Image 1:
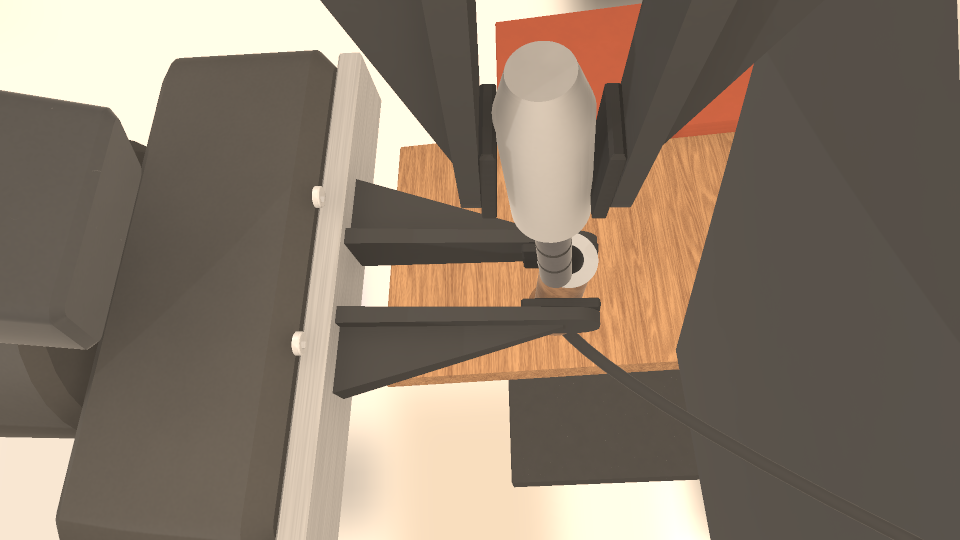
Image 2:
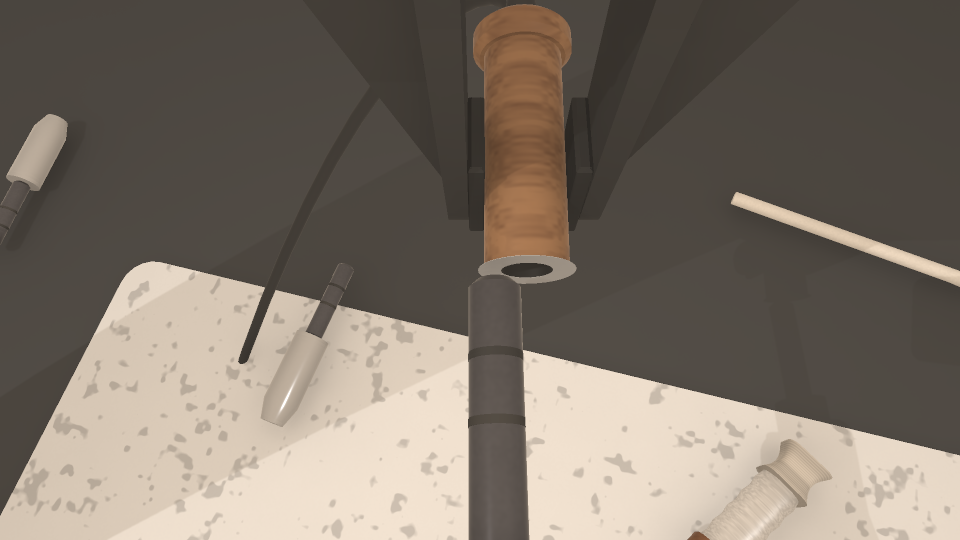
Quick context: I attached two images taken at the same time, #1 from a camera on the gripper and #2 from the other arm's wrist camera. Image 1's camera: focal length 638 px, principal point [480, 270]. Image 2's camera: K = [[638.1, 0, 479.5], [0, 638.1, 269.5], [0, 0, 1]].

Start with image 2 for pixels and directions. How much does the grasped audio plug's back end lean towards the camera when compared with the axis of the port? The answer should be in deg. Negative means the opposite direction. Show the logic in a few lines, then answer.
If it were straight, the grasped audio plug would be seen about 74° from end-on
It's seen about 68° from end-on
Its back end leans 74 - 68 = 6° closer to the camera, so its tip points farther from the camera
Answer: +6
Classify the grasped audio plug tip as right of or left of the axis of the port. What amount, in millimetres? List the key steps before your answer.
Tip at [494, 281], port at [527, 270]
Gap along the axis ≈ 2.2 mm
Pushed straight in, it lands at [494, 264]
Its miss has a component of 32.5 px left
Scale that way ≈ 8.04 px/mm
Offset = 32.5 / 8.04 = 4.0 mm
Answer: left, 4.0 mm
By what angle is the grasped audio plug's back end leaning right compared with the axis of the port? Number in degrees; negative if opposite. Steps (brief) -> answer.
Tip at [494, 281]
20 mm back along its center line: [497, 451]
If it were straight, that would be at [495, 452]
The difference has a component of 2.2 px right
At about 9.02 px/mm, that's 2.2 / 9.02 = 0.2 mm
Its back end leans asin(0.2 / 20) = 1° that way, so its tip points left
Answer: +1
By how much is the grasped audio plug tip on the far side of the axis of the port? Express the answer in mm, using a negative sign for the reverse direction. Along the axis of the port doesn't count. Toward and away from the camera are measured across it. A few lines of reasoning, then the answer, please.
Image 2: tip at [494, 281], port at [527, 270]
Image 1: tip at [555, 274], port at [567, 259]
Let g be the gap along the axis, d the offset away from image 2's camera, and s the offset to the right in image 2
s ≈ -4.0 mm
In image 2 it looks 1.3 mm out along the axis: 0.96 g + 0.29 d + 0.01 s = 1.3
In image 1 it looks -1.5 mm across the axis (right is positive): 0.95 d - 0.3 s = -1.5
Solving: g = 2.3 mm, d = -2.8 mm
Answer: -2.8
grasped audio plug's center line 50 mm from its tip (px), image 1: [545, 134]
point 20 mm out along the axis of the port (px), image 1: [579, 216]
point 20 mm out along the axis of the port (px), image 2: [530, 433]
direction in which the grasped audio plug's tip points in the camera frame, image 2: [-0.01, -0.92, 0.39]
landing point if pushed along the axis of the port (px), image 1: [555, 278]
